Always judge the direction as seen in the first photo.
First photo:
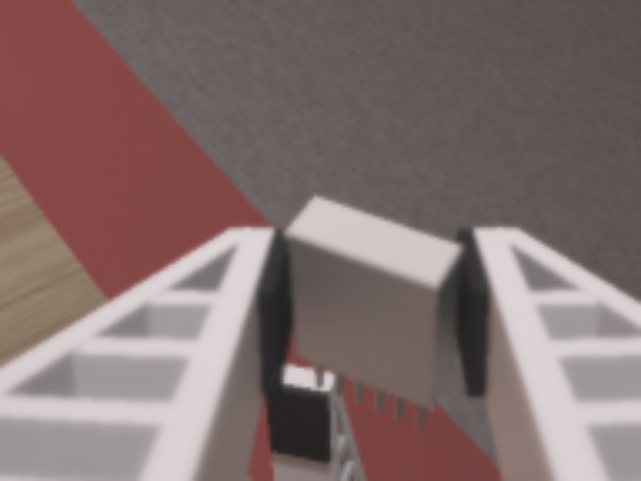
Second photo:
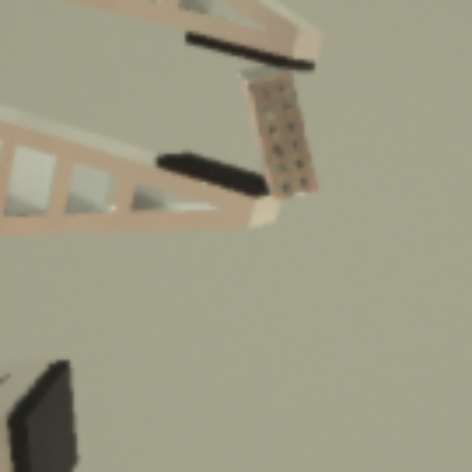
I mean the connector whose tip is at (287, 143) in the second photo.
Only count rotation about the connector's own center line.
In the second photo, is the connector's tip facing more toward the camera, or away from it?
toward
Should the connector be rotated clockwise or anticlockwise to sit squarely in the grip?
anticlockwise
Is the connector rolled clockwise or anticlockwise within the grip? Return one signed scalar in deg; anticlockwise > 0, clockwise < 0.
-27
